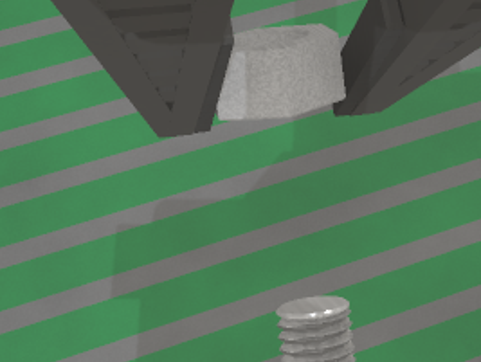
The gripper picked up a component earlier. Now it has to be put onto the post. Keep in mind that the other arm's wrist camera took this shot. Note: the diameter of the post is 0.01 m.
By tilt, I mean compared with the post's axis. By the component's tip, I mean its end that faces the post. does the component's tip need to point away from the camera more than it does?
no
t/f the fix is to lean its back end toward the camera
false
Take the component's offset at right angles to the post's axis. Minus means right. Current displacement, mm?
1.9 mm
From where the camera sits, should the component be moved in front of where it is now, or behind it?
behind
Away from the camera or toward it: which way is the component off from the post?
toward
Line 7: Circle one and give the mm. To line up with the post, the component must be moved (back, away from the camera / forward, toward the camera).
Back, away from the camera, 3.8 mm
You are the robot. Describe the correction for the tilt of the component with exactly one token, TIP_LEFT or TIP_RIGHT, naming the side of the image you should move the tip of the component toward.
TIP_LEFT
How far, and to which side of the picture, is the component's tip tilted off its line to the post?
2° to the right
